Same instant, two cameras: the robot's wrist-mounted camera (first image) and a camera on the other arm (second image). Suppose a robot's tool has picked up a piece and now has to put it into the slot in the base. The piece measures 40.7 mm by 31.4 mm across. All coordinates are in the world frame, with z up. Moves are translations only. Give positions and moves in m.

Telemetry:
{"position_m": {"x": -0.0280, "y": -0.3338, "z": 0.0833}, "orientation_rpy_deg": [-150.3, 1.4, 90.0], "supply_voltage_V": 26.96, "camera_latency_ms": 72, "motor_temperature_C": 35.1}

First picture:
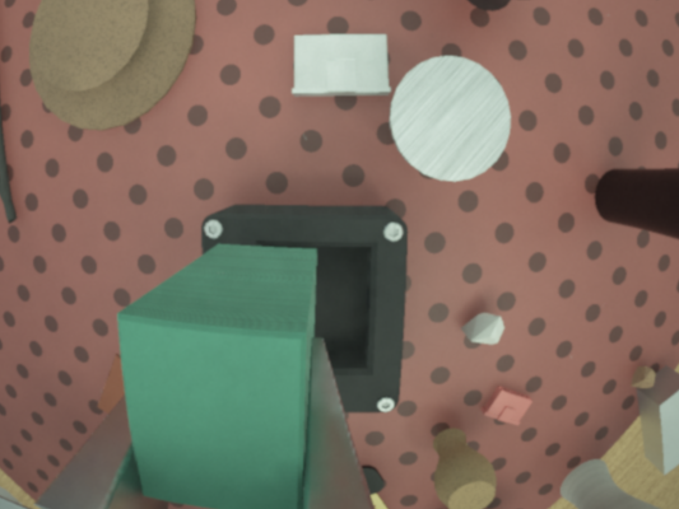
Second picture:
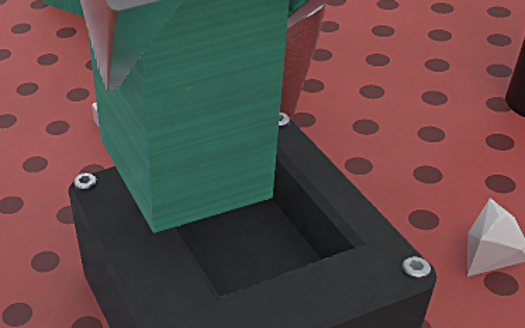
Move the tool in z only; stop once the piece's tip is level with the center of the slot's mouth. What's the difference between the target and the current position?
{"x": 0.0000, "y": 0.0000, "z": -0.0148}
